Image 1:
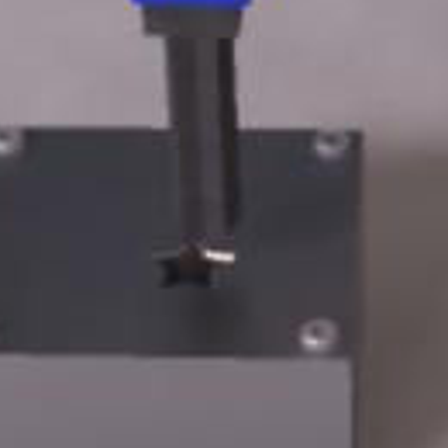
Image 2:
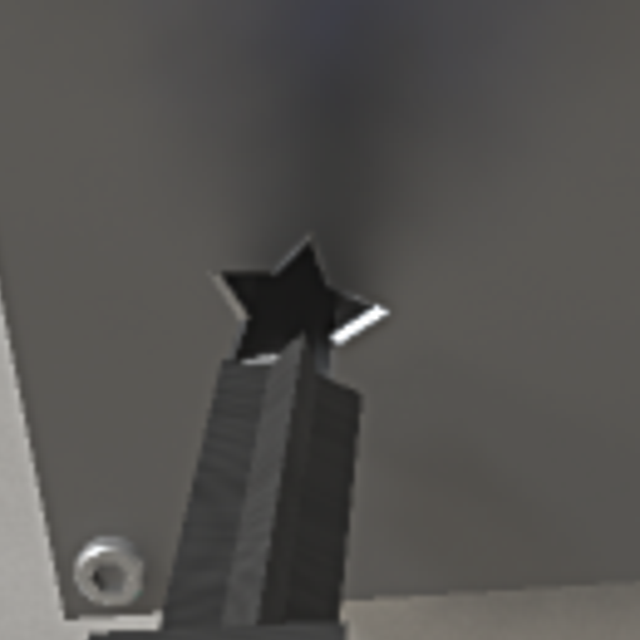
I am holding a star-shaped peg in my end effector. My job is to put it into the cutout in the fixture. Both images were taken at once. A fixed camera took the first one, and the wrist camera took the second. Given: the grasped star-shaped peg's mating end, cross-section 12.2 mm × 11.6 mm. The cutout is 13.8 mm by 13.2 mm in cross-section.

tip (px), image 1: (207,229)
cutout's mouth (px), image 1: (190,265)
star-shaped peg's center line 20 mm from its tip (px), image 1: (202,139)
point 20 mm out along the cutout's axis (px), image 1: (185,177)
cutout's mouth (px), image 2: (292,317)
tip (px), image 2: (287,395)
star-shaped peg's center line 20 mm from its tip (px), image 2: (267,513)
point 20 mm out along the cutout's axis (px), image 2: (273,423)
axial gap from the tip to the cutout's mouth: 8.5 mm
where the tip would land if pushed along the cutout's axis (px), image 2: (294,351)
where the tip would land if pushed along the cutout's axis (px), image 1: (208,266)
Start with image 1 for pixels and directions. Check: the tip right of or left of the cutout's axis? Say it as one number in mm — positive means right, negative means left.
+3.3
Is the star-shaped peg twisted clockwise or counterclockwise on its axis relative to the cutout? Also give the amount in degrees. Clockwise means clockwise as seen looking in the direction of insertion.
clockwise, 2°
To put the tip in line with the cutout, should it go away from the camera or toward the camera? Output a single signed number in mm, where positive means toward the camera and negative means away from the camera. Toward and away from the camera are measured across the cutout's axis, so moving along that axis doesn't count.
-0.5
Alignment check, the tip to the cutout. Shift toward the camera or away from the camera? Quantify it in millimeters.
away, 0.5 mm
